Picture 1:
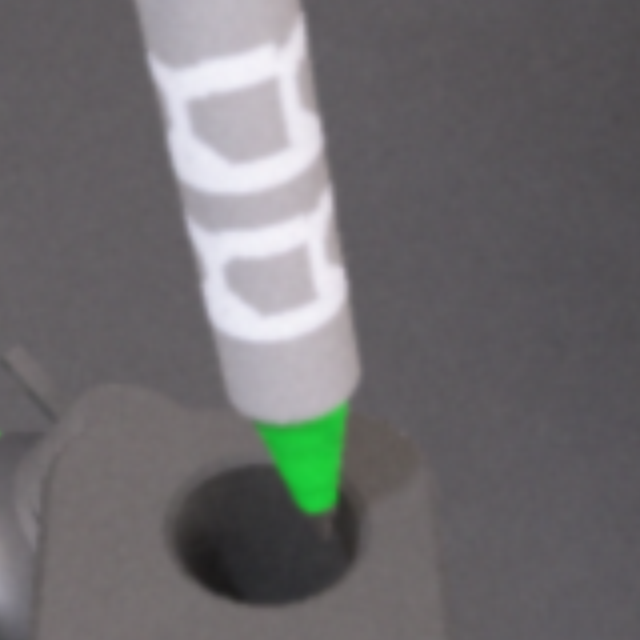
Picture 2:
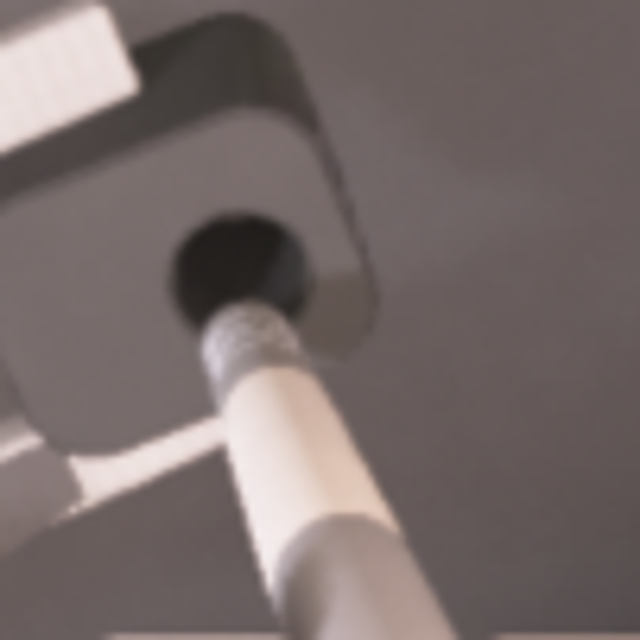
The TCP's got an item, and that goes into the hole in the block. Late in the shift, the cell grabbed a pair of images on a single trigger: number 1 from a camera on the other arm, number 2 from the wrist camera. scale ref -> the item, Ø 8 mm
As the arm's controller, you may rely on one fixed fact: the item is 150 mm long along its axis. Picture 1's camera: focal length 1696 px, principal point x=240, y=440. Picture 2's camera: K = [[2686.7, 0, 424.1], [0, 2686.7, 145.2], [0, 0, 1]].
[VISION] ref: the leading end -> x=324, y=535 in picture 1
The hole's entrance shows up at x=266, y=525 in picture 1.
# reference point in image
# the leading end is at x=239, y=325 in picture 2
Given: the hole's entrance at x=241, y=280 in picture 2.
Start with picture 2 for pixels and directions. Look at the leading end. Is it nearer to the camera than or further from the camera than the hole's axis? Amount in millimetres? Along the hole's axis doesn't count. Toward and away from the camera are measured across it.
further, 4 mm
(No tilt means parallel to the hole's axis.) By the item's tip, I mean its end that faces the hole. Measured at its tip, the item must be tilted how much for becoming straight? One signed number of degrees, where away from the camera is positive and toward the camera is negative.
-9.9°
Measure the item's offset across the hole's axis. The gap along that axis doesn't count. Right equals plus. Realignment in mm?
1 mm
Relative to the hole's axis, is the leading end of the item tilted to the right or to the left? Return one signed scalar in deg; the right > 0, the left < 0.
-2.1
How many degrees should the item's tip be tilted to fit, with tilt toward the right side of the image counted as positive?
2.1°
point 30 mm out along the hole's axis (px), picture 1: x=266, y=160
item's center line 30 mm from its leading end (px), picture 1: x=247, y=147
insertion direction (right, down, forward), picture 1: [0.01, 0.69, 0.73]
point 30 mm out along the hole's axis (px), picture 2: x=258, y=389
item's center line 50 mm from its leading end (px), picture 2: x=278, y=420
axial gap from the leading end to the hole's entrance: 1 mm
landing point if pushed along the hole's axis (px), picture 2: x=238, y=322
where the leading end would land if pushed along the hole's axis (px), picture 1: x=323, y=544
